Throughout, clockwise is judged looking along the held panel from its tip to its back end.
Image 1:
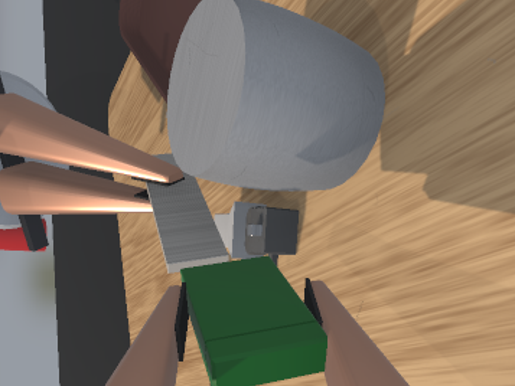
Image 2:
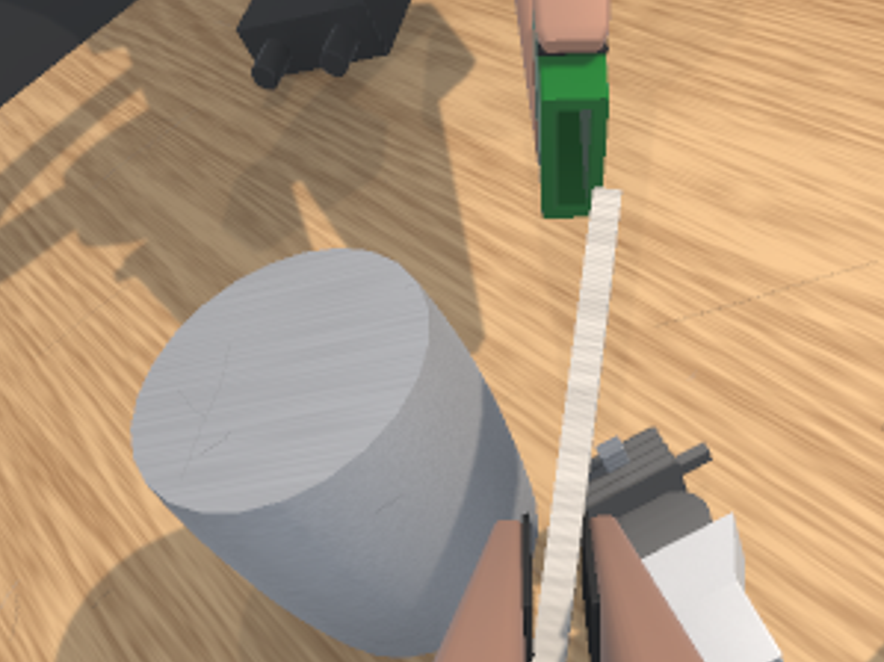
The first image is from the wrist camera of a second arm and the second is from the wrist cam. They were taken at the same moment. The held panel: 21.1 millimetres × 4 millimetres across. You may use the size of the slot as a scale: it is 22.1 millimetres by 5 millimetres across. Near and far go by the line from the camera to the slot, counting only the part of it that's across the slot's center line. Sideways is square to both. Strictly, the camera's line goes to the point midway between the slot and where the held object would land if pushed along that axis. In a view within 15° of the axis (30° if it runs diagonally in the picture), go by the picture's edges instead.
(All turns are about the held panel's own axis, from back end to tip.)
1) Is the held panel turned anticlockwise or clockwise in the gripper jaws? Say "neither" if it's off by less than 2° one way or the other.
neither
